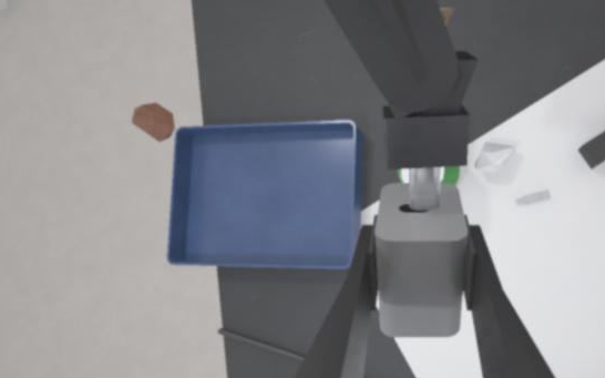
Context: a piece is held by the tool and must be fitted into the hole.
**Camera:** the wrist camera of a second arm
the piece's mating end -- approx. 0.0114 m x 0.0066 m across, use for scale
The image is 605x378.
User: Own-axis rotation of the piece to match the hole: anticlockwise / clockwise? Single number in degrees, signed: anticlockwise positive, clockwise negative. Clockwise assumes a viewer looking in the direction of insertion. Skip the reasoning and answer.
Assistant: -5
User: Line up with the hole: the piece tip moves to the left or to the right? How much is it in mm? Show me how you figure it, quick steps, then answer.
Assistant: Tip at (424,206), hole at (414,208)
Gap along the axis ≈ 0.3 mm
Pushed straight in, it lands at (424,206)
Its miss has a component of 10.6 px to the right
Scale that way ≈ 2.72 px/mm
Offset = 10.6 / 2.72 = 3.9 mm
Answer: Left, 3.9 mm
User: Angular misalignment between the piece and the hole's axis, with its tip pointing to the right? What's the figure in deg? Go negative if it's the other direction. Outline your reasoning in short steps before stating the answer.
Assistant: Tip at (424,206)
30 mm back along its center line: (424,126)
If it were straight, that would be at (426,126)
The difference has a component of 1.8 px to the left
At about 3.0 px/mm, that's 1.8 / 3.0 = 0.6 mm
Its back end leans asin(0.6 / 30) = 1° that way, so its tip points to the right
Answer: +1
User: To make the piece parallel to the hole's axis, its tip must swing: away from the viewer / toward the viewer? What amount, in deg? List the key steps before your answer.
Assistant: If it were straight, the piece would be seen about 62° from end-on
It's seen about 63° from end-on
Its back end leans 63 - 62 = 1° away from the viewer, so its tip points toward the viewer
Answer: Away, 1°
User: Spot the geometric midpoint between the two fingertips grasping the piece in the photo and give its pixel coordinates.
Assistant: (427,93)
